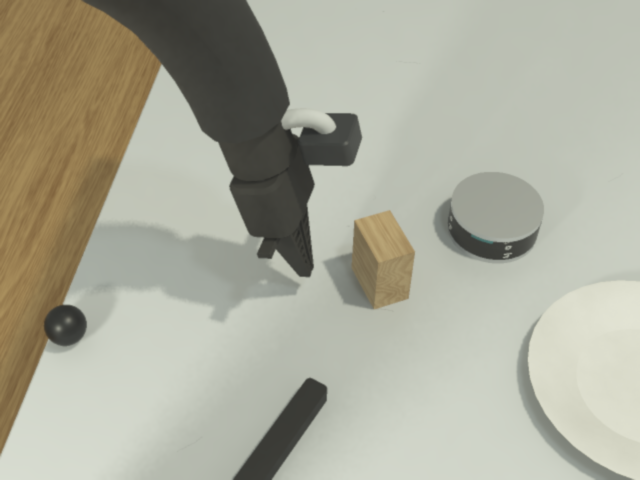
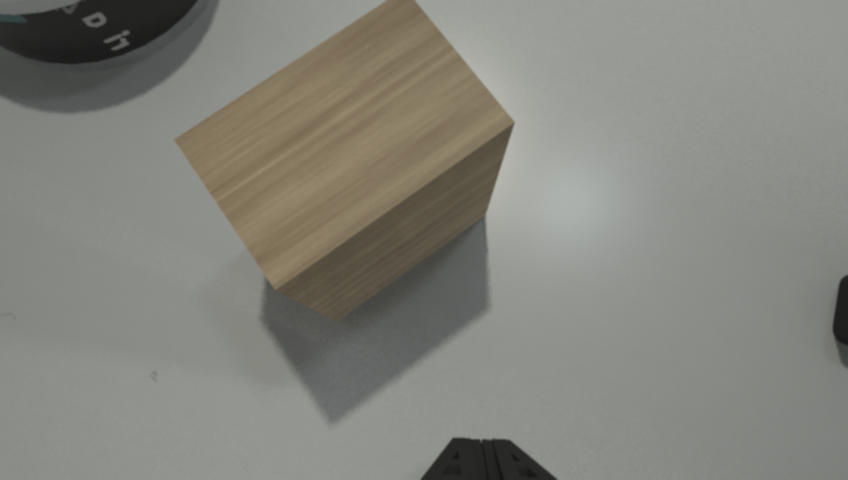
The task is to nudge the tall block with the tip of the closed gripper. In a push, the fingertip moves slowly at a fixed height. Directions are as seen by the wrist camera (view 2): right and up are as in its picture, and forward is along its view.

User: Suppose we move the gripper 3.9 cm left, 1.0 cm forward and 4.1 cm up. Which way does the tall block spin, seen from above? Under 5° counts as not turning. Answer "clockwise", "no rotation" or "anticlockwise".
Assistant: clockwise
